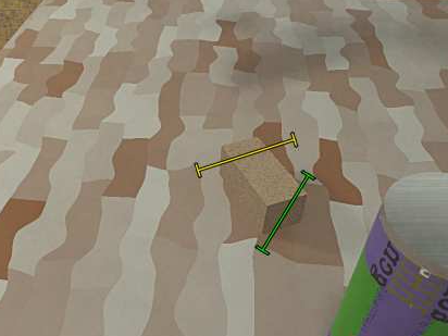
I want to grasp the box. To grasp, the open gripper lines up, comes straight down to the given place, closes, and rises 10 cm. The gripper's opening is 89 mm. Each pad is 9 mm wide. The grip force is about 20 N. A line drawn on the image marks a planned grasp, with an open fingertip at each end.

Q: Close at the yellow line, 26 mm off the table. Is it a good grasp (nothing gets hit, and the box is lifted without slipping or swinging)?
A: Yes
